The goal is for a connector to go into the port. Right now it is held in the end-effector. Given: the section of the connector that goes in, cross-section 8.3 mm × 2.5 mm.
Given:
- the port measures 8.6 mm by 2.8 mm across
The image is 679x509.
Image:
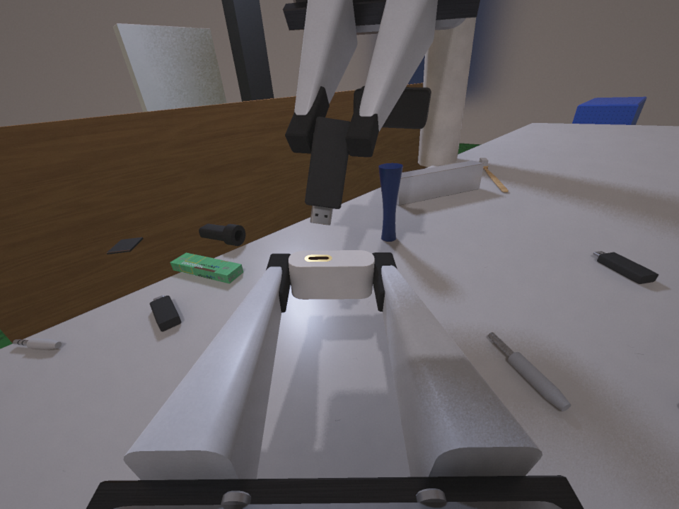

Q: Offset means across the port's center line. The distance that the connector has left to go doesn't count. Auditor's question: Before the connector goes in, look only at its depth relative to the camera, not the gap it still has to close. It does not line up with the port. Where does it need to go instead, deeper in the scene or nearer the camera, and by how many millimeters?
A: Nearer the camera, 5.8 mm

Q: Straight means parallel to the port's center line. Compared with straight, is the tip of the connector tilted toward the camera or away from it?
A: The tip is tilted 26° toward the camera.

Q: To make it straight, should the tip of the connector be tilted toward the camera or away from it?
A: The tip should be tilted 26° away from the camera.

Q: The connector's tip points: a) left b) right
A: a

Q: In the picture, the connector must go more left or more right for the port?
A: More left

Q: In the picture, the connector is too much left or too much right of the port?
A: Too much right
